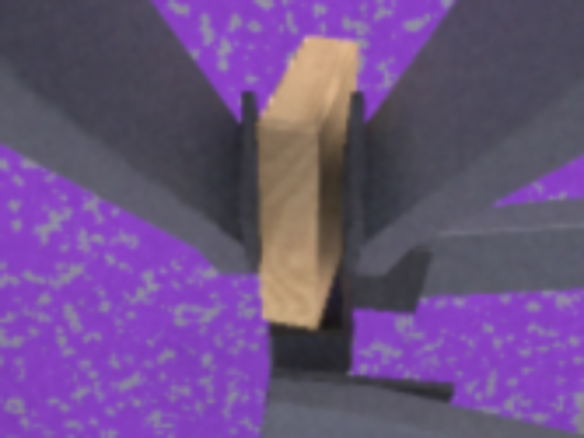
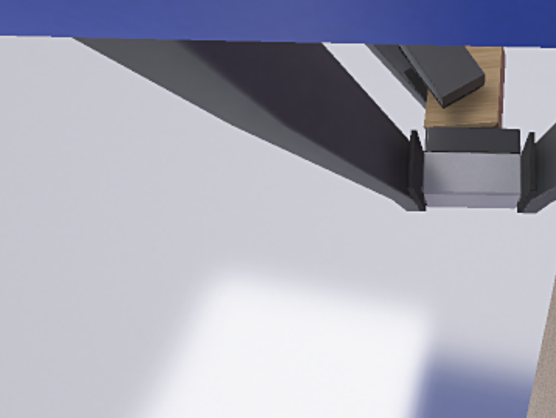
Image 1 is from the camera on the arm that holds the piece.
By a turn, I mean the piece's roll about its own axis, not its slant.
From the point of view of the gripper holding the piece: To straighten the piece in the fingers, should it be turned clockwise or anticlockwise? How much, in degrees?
14° anticlockwise

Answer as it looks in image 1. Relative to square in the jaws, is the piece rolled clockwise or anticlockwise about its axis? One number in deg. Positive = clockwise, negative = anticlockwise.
14
